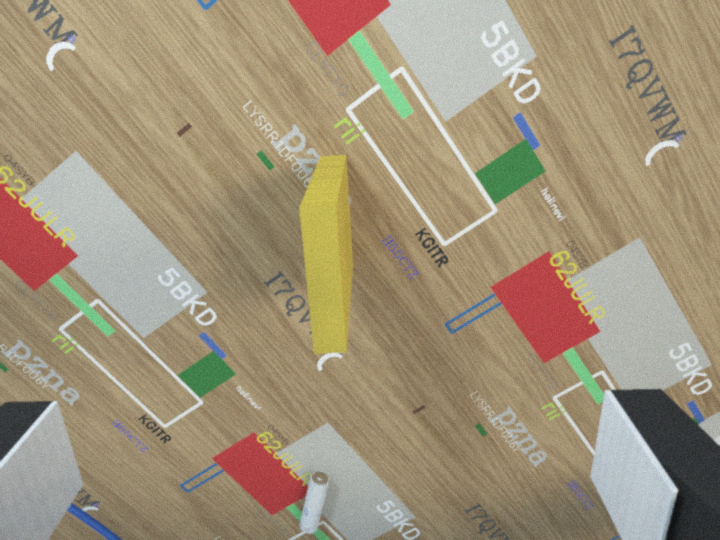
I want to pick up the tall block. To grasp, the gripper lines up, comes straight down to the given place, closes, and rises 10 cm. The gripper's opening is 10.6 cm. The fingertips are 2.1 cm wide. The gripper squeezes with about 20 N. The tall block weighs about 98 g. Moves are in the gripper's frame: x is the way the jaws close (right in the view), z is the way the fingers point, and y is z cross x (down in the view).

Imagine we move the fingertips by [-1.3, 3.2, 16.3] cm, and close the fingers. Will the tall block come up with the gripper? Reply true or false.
true

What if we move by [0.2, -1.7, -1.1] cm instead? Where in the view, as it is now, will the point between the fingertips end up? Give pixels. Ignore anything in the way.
[332, 404]

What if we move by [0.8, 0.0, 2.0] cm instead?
[370, 381]

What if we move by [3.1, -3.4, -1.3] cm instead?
[515, 317]

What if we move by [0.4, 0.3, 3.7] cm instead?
[356, 352]

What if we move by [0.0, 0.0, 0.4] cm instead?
[331, 427]

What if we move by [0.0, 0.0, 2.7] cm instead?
[337, 364]

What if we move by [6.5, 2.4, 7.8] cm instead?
[535, 337]

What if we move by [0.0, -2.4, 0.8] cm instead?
[326, 314]
